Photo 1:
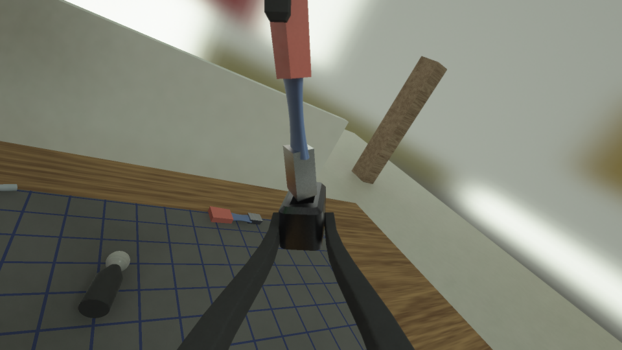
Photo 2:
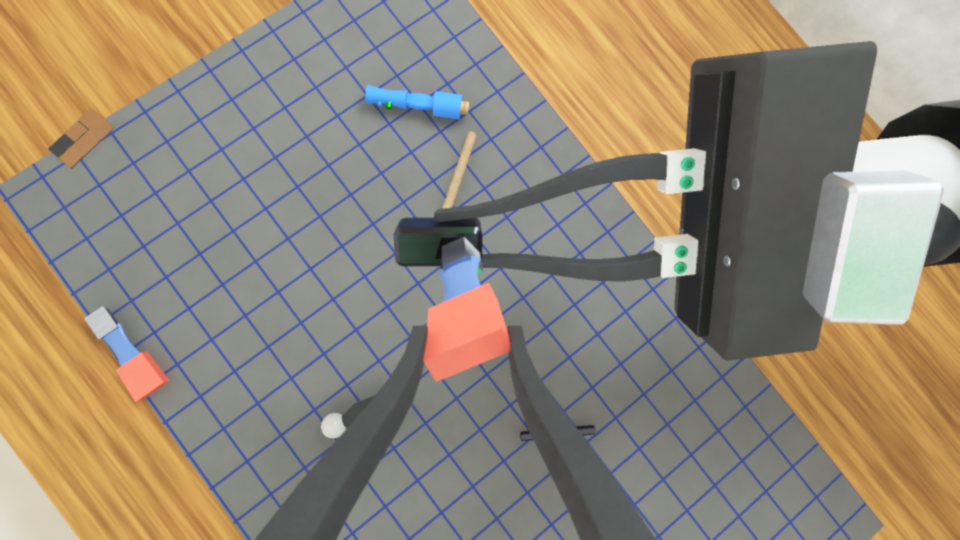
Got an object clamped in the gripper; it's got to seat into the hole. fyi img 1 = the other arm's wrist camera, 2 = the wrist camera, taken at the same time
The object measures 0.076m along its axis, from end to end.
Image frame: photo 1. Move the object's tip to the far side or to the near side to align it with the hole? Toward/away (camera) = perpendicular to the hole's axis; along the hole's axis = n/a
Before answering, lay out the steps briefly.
Photo 1: tip at (302,193), hole at (303,198)
Photo 2: tip at (457,250), hole at (453,248)
Let g be the gap along the axis, d the offset away from photo 1's camera, and s the offset to the right in photo 1
s ≈ -0.2 mm
In photo 1 it looks 2.2 mm out along the axis: 0.94 g + 0.35 d = 2.2
In photo 2 it looks 1.7 mm across the axis (right is positive): -0.98 d - 0.2 s = 1.7
Solving: g = 3.0 mm, d = -1.7 mm
=> far side
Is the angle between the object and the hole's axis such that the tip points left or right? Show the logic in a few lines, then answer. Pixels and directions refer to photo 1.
Tip at (302,193)
50 mm back along its center line: (291,68)
If it were straight, that would be at (302,68)
The difference has a component of 10.3 px left
At about 2.66 px/mm, that's 10.3 / 2.66 = 3.9 mm
Its tail end leans asin(3.9 / 50) = 4° that way, so its tip points right
=> right
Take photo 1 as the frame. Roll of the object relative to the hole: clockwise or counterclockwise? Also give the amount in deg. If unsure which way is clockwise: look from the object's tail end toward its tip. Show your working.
Across its tip, its midline runs from (292,195) to (312,191)
Matched to the hole, that would run from (292,193) to (313,192)
So it's rolled about 24° counterclockwise
=> counterclockwise, 24°
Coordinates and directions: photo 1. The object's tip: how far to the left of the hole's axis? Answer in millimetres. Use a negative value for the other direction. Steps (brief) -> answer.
Tip at (302,193), hole at (303,198)
Gap along the axis ≈ 3.0 mm
Pushed straight in, it lands at (302,199)
Its miss has a component of 0.5 px left
Scale that way ≈ 2.32 px/mm
Offset = 0.5 / 2.32 = 0.2 mm
=> 0.2
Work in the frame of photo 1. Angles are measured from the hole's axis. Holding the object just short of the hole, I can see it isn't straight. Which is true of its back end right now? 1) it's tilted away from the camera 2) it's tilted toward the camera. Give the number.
2
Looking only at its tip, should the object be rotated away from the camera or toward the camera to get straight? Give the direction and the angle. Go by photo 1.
Toward the camera, 2°
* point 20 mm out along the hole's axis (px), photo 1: (303,152)
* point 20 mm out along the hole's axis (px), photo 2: (452,264)
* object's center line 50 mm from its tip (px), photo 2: (463,309)
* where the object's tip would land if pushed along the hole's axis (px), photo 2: (457,248)
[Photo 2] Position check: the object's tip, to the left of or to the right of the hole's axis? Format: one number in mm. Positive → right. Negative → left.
1.7
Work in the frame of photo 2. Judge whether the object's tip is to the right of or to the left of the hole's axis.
right
